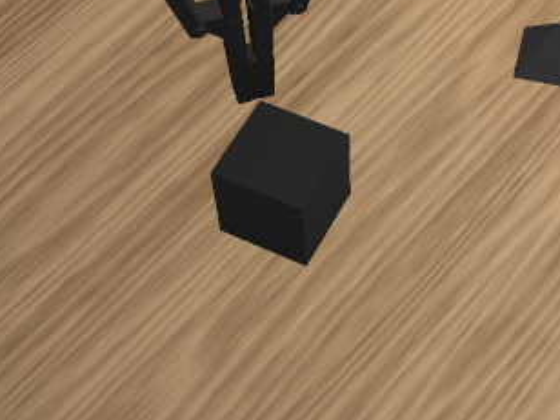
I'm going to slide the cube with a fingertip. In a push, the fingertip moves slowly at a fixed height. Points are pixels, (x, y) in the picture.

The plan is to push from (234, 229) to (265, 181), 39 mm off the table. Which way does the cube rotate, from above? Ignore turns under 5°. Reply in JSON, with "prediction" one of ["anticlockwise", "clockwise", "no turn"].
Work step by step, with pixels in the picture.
In the picture, it goes mostly up.
The center of mass is at (283, 183). Projected to the push's height, it's at (281, 161).
The push's line passes through the center of mass.
Pushing up, through the center of mass, slides it with almost no turn.
Answer: {"prediction": "no turn"}
